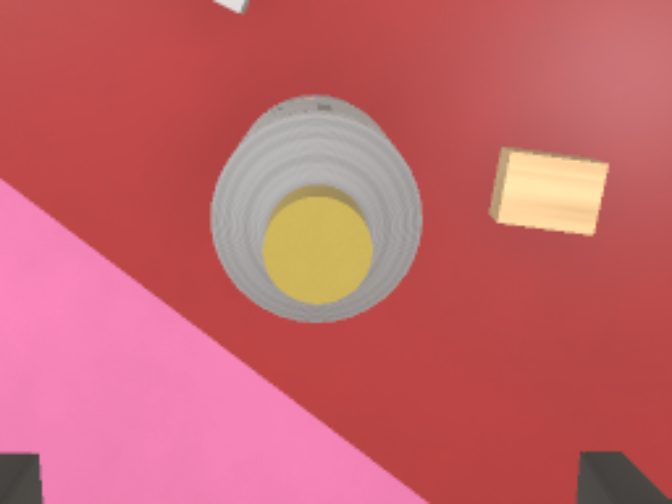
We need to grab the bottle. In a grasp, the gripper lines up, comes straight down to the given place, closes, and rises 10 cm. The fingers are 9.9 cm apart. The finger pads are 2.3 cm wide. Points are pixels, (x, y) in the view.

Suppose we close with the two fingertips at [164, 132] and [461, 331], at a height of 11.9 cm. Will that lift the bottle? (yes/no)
yes
